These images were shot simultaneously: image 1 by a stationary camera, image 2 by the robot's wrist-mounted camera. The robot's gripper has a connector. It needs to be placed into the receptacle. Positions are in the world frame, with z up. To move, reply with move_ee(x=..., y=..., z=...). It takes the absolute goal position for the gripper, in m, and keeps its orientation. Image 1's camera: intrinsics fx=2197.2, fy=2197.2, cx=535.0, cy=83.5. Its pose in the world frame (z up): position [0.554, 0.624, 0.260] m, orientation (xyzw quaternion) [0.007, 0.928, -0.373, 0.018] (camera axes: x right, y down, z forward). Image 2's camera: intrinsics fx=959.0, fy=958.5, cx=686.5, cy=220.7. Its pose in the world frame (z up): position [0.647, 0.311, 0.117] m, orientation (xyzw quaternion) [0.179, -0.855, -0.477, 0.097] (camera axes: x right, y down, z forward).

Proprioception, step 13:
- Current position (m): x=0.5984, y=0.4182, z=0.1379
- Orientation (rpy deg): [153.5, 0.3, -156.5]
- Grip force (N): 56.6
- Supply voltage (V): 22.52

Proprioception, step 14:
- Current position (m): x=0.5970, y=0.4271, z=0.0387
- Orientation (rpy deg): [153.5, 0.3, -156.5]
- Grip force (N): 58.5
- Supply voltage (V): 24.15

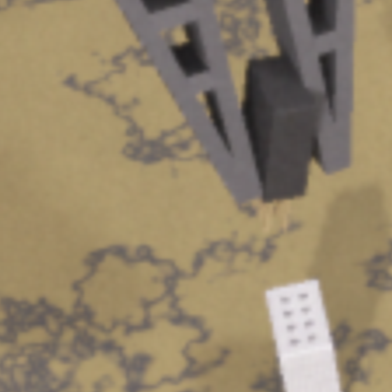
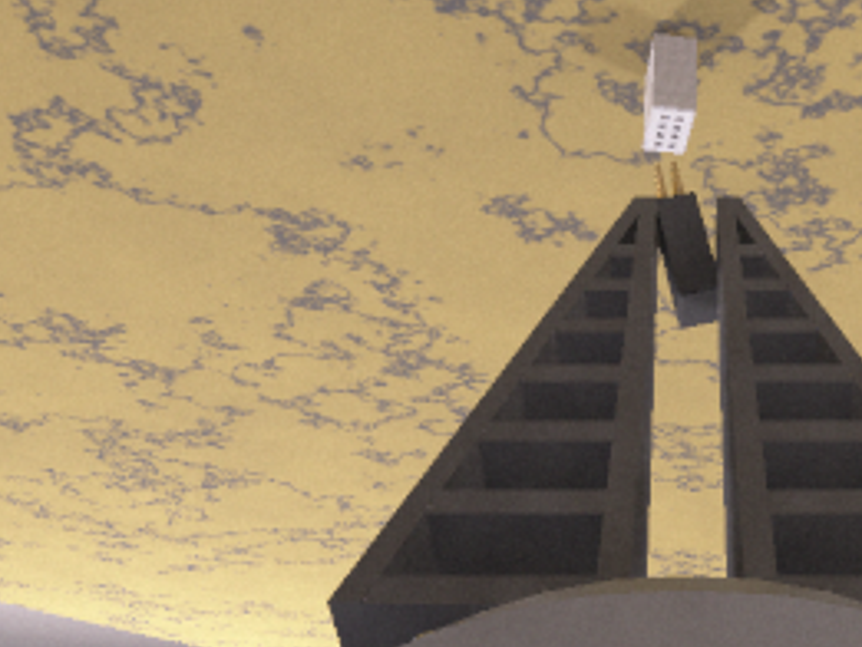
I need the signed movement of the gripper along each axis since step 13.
x=-0.0014, y=0.0089, z=-0.0992
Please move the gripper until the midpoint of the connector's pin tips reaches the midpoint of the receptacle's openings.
move_ee(x=0.5938, y=0.4342, z=0.0237)
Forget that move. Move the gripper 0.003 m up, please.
move_ee(x=0.5970, y=0.4271, z=0.0417)
